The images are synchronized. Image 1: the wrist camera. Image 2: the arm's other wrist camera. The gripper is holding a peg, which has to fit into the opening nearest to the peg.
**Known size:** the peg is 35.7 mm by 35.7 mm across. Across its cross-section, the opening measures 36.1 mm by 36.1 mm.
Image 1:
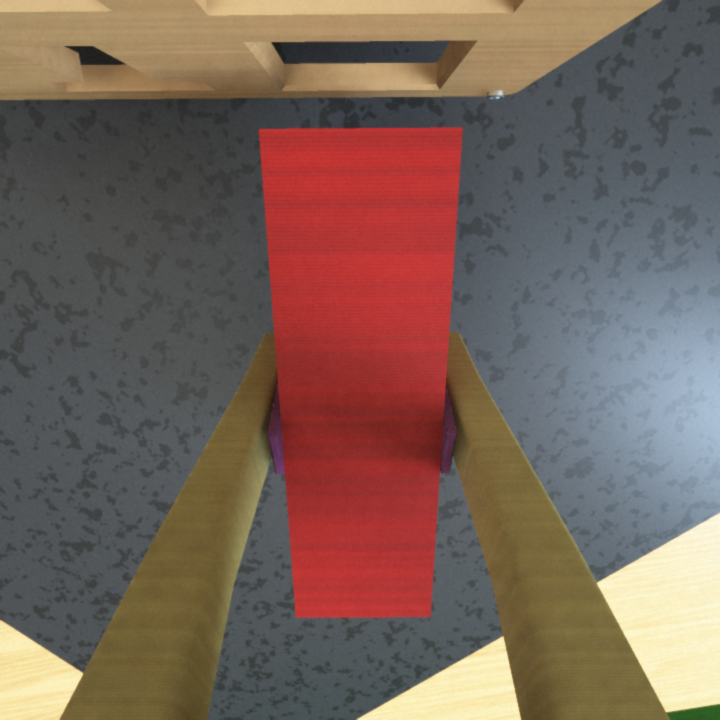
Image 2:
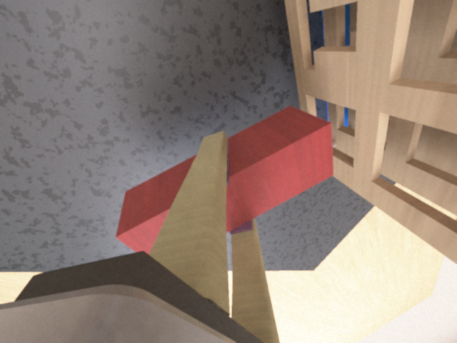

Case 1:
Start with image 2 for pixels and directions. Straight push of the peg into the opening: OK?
Yes. It's lined up and straight, so slide it straight in.
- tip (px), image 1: (360, 139)
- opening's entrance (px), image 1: (360, 70)
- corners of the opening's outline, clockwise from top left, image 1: (251, 44), (470, 42), (436, 89), (285, 90)
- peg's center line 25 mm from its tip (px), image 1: (361, 259)
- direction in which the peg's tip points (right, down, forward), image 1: [-0.01, -0.94, -0.35]
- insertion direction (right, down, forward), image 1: [-0.01, -0.94, -0.35]
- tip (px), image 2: (311, 139)
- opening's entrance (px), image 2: (328, 129)
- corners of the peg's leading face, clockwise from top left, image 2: (290, 105), (331, 122), (333, 174), (298, 149)
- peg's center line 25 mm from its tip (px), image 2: (275, 158)
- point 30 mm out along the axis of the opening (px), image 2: (286, 152)
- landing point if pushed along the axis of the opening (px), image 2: (328, 129)
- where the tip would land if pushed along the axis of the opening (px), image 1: (360, 70)
